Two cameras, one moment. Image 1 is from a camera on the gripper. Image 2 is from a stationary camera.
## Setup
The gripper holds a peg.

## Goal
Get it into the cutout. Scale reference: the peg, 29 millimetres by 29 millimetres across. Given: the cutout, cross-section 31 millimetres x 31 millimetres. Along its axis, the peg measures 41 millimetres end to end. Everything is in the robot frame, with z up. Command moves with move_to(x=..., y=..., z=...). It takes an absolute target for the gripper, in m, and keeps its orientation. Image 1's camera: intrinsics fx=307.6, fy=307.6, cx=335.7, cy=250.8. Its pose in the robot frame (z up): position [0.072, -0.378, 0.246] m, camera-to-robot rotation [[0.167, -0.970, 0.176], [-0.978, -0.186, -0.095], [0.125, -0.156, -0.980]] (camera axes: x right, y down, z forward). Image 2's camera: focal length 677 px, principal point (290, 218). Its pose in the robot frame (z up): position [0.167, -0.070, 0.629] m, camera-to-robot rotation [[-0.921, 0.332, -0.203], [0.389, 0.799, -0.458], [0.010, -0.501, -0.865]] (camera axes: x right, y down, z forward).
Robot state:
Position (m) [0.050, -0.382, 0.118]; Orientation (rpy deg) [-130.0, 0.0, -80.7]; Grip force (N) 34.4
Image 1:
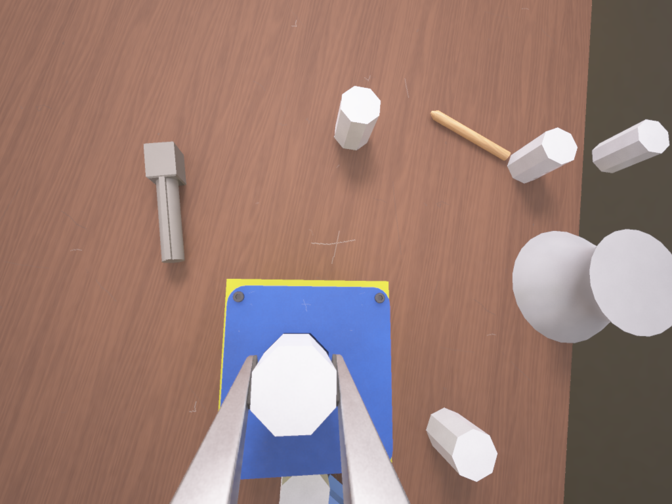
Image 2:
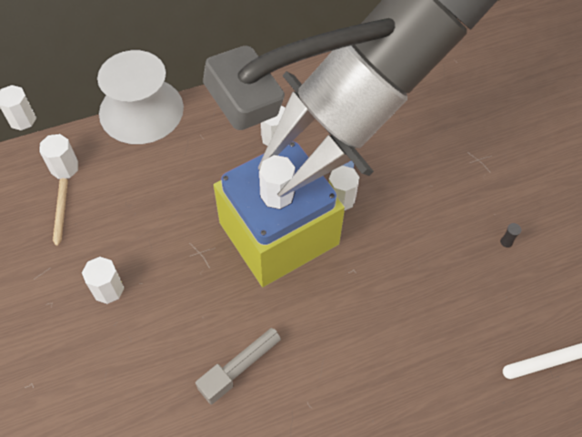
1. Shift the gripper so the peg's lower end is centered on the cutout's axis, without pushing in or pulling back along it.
move_to(x=0.049, y=-0.383, z=0.118)
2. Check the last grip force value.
34.4 N
